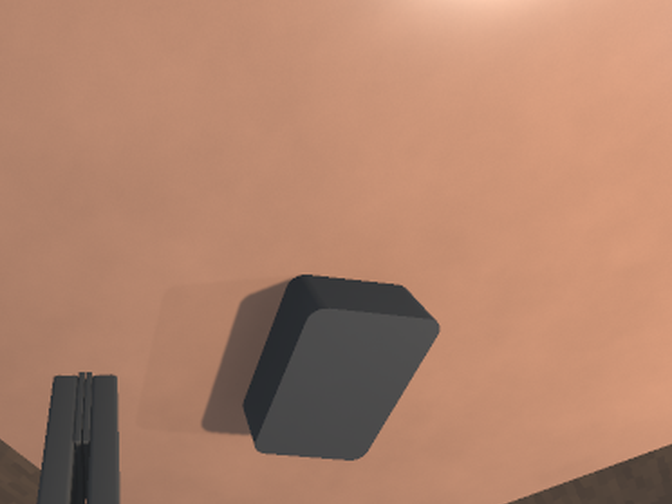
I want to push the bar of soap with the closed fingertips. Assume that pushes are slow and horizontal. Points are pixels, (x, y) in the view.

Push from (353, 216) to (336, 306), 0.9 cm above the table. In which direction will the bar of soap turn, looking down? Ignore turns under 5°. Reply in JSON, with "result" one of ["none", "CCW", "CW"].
{"result": "none"}
